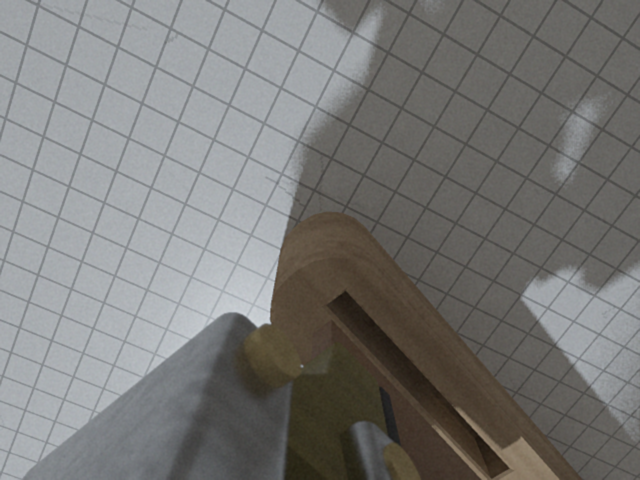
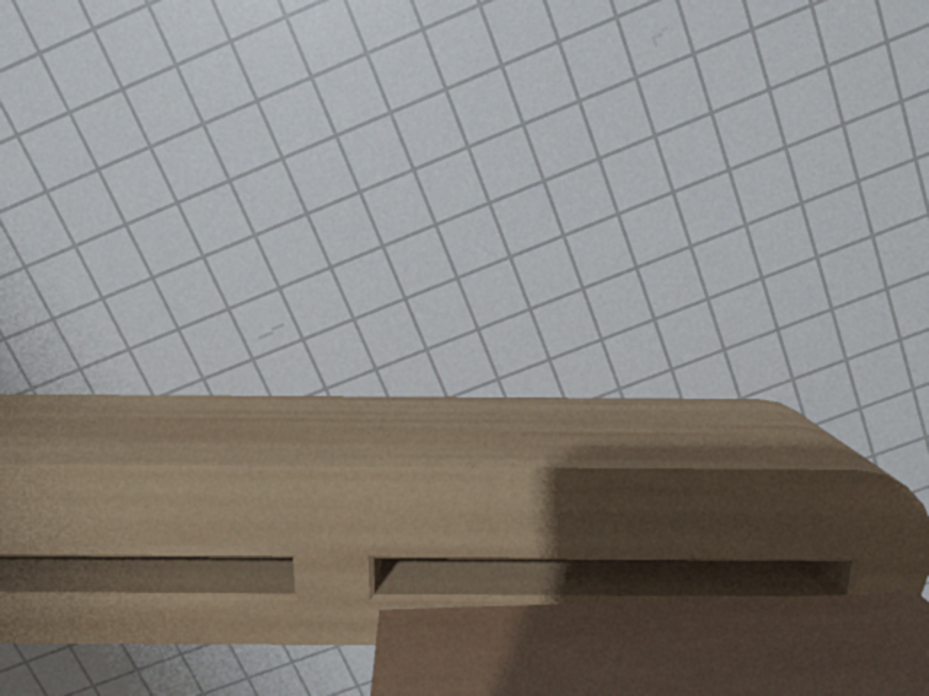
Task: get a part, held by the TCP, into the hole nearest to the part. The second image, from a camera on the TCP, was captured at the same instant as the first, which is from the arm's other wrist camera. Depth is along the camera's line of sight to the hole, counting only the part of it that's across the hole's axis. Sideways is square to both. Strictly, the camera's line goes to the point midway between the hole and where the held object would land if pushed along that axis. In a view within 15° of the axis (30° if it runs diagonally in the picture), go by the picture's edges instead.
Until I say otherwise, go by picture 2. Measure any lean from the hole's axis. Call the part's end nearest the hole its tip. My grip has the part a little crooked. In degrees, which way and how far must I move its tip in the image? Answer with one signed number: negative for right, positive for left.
-3°
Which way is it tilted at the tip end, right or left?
left
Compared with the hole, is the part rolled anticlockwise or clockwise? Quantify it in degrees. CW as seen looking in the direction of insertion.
0 degrees
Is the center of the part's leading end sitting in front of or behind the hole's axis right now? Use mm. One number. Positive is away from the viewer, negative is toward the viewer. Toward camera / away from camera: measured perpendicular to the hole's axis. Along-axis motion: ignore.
-1.3
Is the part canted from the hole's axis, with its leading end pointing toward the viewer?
Yes
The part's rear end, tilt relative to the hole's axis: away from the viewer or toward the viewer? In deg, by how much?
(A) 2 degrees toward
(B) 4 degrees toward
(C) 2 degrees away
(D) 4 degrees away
C
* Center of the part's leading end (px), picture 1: (422, 432)
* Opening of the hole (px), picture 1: (425, 394)
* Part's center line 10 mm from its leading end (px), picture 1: (432, 469)
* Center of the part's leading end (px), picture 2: (652, 617)
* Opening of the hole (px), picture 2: (612, 580)
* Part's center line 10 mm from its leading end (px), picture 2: (682, 676)
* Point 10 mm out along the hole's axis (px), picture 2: (629, 625)
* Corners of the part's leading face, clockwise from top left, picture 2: (379, 608), (916, 591), (910, 626), (380, 644)
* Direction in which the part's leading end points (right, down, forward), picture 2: [-0.05, -0.23, 0.97]
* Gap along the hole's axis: 11.8 mm
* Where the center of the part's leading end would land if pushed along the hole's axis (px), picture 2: (629, 564)
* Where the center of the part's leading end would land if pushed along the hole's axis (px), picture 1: (411, 394)
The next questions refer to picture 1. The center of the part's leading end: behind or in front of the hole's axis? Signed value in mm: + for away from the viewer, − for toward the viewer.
-1.1
